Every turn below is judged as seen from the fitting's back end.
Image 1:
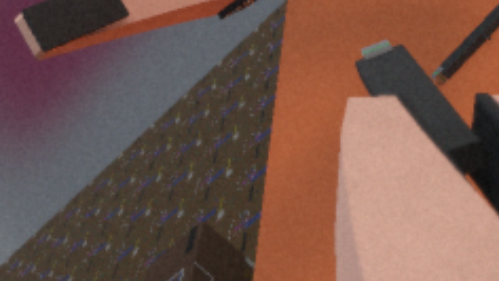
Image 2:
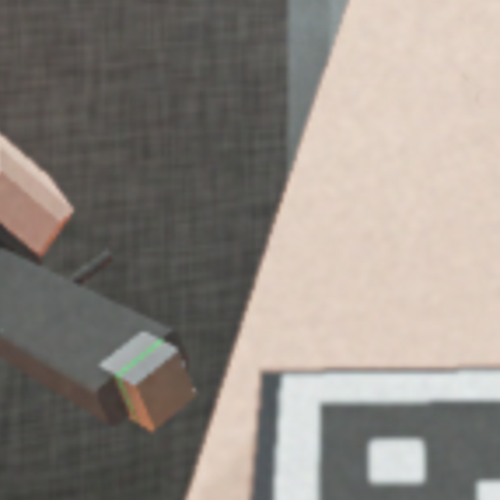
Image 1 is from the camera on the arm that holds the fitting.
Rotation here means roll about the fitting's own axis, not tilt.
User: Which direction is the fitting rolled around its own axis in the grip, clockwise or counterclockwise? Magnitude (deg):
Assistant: counterclockwise, 22°

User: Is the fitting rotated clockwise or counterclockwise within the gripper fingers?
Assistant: counterclockwise
